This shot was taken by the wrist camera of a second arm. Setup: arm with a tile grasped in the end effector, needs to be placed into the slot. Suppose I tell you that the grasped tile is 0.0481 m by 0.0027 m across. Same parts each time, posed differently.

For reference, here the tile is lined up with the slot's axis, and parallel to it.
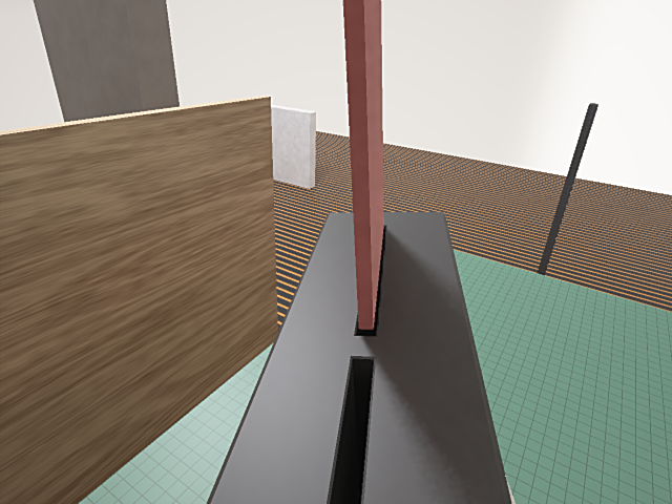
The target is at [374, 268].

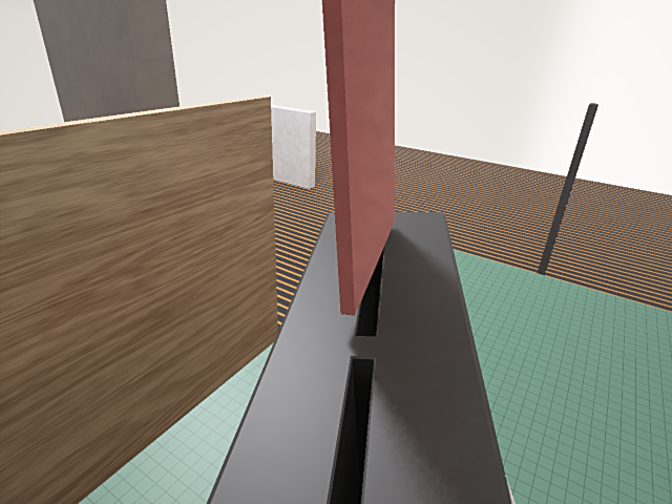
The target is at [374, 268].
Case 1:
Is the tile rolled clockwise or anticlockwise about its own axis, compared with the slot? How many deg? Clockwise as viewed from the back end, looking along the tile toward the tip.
7° clockwise
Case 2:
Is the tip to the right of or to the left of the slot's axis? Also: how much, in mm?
0 mm
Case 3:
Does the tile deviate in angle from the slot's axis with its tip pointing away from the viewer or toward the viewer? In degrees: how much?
3° toward
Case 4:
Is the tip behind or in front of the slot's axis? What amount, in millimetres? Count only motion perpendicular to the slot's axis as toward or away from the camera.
0 mm
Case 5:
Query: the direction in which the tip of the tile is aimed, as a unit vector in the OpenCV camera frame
[0.06, 0.91, 0.41]

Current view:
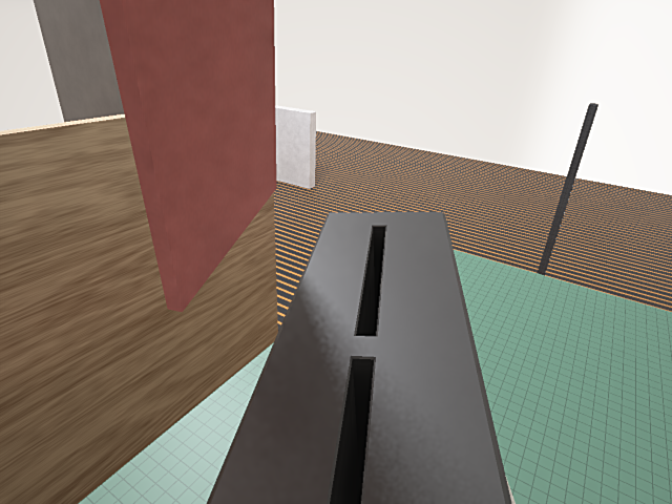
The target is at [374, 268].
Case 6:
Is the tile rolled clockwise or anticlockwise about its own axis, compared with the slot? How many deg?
4° clockwise
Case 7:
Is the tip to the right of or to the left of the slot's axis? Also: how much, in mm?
30 mm left
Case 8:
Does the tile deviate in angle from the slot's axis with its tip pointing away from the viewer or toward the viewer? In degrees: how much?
9° away
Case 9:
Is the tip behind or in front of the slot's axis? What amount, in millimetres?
1 mm in front
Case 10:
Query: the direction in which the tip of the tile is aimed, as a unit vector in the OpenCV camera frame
[-0.07, 0.81, 0.58]

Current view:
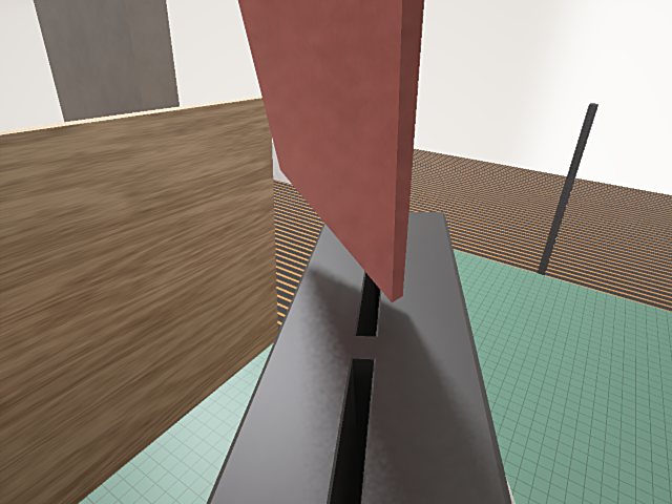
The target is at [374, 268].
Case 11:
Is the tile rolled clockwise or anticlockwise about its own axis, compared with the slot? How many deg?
38° anticlockwise
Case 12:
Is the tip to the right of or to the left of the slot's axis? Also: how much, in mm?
9 mm left
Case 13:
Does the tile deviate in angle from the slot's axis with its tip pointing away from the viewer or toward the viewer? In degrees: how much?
25° away
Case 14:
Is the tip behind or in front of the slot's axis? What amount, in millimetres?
2 mm behind
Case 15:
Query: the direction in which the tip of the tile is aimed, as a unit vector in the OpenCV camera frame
[0.09, 0.61, 0.79]

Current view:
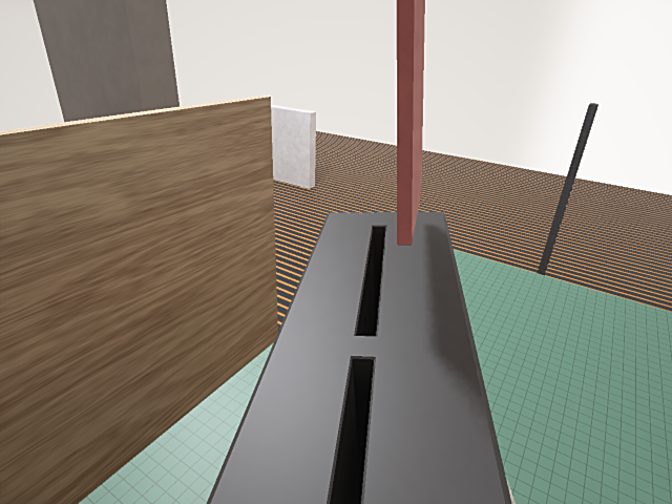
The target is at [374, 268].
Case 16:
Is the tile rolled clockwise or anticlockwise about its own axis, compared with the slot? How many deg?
4° clockwise
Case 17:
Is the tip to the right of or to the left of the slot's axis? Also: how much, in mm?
9 mm right
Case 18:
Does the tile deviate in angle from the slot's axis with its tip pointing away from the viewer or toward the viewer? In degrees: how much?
7° toward
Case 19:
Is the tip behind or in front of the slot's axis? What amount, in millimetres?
8 mm behind
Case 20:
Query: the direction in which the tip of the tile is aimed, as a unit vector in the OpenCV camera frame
[0.05, 0.94, 0.34]

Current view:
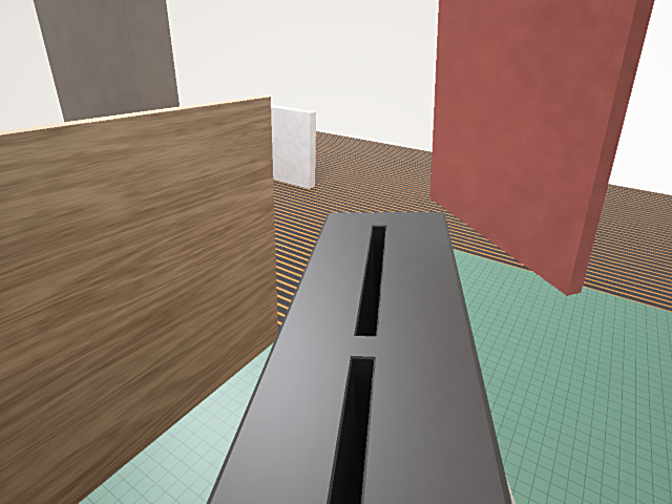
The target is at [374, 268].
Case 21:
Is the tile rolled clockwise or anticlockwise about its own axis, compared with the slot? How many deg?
24° anticlockwise
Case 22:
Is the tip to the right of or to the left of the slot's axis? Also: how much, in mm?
24 mm right
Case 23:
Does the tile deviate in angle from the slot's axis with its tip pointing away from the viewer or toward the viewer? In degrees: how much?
1° away
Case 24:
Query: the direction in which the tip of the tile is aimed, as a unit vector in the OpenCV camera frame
[0.06, 0.88, 0.47]

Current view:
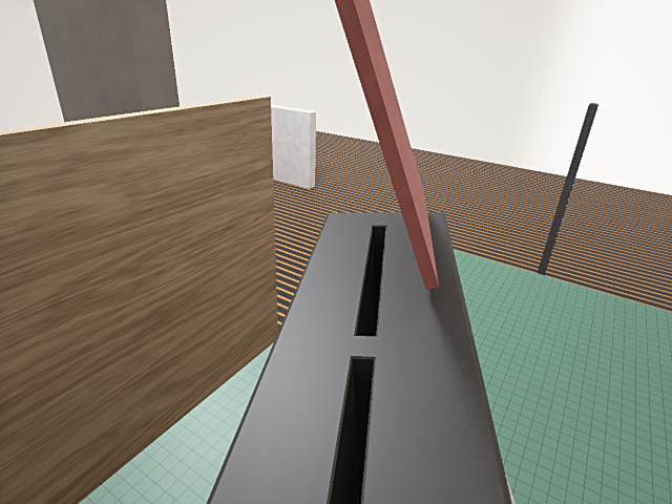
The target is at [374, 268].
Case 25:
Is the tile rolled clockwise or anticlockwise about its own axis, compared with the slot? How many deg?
1° anticlockwise
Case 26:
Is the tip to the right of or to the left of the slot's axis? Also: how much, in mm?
12 mm right
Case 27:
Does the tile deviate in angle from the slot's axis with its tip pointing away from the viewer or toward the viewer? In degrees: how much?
3° away
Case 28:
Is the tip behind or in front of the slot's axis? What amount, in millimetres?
12 mm behind
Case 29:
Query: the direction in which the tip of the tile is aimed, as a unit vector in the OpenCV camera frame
[0.34, 0.83, 0.44]

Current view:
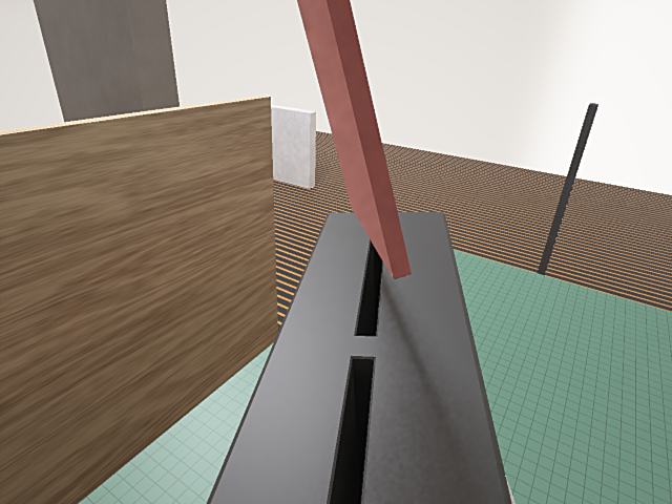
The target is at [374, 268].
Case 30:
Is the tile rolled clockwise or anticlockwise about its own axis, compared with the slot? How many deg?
15° anticlockwise
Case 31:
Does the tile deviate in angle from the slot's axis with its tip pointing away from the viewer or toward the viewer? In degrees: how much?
7° toward
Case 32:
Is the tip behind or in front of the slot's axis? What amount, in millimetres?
10 mm in front
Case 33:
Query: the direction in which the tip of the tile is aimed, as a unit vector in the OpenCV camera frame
[0.26, 0.91, 0.32]
